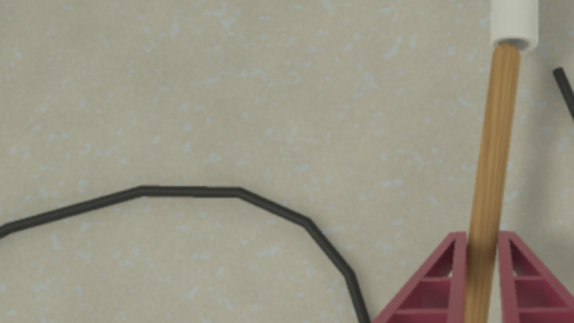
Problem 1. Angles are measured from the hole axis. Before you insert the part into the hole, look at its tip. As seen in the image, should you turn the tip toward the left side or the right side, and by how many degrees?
The left side, 6 degrees
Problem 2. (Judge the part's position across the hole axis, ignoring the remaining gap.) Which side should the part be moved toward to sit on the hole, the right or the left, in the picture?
right
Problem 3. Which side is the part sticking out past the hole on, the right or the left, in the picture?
left
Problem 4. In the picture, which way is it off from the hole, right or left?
left
